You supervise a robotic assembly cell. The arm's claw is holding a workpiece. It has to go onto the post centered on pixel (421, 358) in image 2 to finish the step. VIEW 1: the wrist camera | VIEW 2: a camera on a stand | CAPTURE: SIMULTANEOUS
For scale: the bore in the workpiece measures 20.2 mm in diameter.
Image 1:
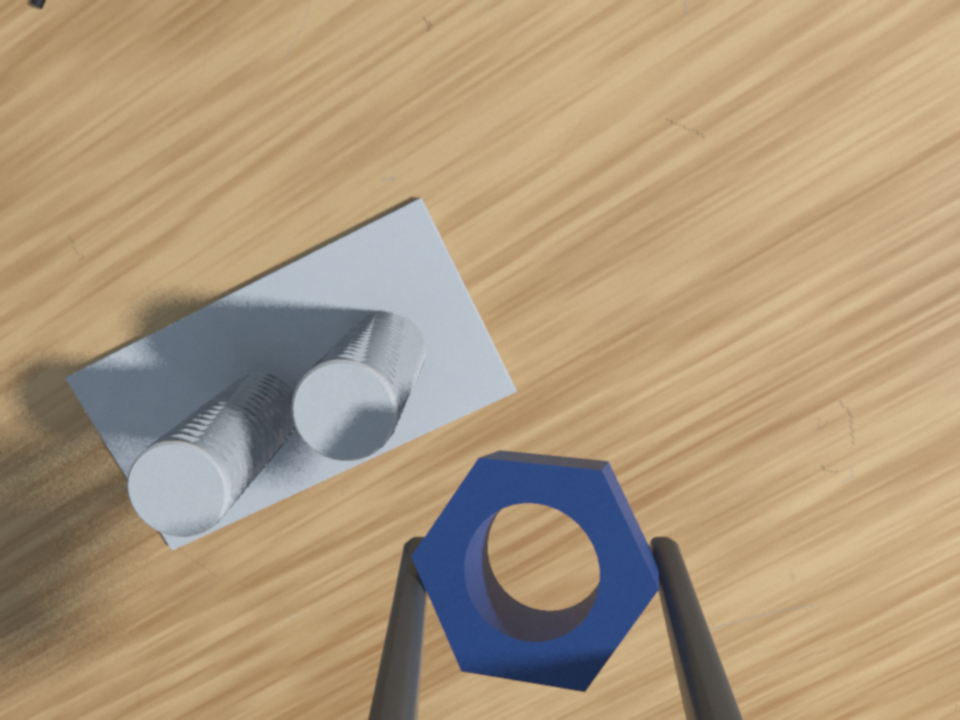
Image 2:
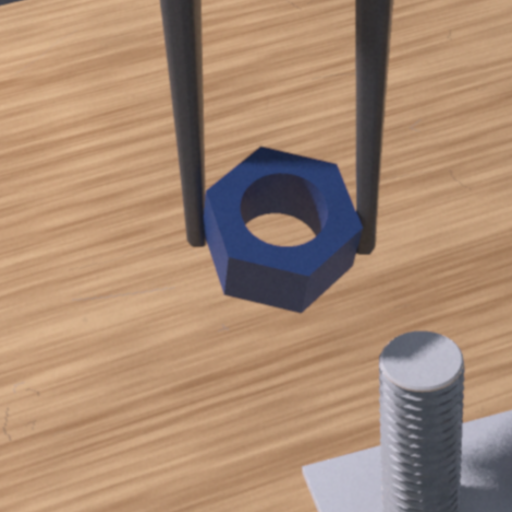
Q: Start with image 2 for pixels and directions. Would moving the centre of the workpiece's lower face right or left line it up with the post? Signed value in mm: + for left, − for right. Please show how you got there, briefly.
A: Leading end at (277, 248), post at (421, 358)
Gap along the axis ≈ 12.7 mm
Pushed straight on, it lands at (280, 288)
Its miss has a component of 138.3 px left
Scale that way ≈ 4.21 px/mm
Offset = 138.3 / 4.21 = 32.9 mm
Answer: -32.9

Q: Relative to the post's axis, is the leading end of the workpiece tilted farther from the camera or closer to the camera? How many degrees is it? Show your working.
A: Leading end at (277, 248)
10 mm back along its center line: (281, 225)
If it were straight, that would be at (275, 216)
The difference has a component of 7.9 px closer to the camera
At about 2.71 px/mm, that's 7.9 / 2.71 = 2.9 mm
Its rear end leans asin(2.9 / 10) = 17° that way, so its leading end points farther from the camera
Answer: Farther, 17 deg

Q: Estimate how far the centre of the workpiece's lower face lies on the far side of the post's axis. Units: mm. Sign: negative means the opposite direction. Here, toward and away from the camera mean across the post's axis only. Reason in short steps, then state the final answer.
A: Image 2: leading end at (277, 248), post at (421, 358)
Image 1: leading end at (546, 549), post at (343, 412)
Let g be the gap along the axis, d the offset away from image 2's camera, and s the offset to the right in image 2
s ≈ -32.8 mm
In image 2 it looks 25.3 mm out along the axis: 0.71 g + 0.7 d + 0.05 s = 25.3
In image 1 it looks 41.3 mm across the axis (right is positive): 0.7 d - 0.71 s = 41.3
Solving: g = 12.6 mm, d = 25.7 mm
Answer: 25.7

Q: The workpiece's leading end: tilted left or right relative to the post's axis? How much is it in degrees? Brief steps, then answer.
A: Leading end at (277, 248)
10 mm back along its center line: (281, 225)
If it were straight, that would be at (275, 216)
The difference has a component of 6.3 px right
At about 4.26 px/mm, that's 6.3 / 4.26 = 1.5 mm
Its rear end leans asin(1.5 / 10) = 9° that way, so its leading end points left
Answer: Left, 9 deg

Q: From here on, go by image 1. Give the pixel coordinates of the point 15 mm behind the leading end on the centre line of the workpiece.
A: (532, 569)

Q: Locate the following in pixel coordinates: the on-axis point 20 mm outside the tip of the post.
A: (316, 449)

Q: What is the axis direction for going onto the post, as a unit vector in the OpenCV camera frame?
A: [0.03, -0.23, 0.97]

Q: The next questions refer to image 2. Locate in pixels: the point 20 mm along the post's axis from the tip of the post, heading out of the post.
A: (422, 293)

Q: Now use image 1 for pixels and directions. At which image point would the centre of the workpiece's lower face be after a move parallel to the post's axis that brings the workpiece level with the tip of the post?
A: (542, 517)

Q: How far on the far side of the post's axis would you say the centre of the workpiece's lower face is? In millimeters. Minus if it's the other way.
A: 12.1

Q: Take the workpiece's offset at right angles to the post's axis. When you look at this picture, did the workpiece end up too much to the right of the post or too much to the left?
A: right

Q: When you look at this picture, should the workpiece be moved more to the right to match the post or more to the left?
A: left

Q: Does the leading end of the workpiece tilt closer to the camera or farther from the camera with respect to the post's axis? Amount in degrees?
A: Farther, 13 deg
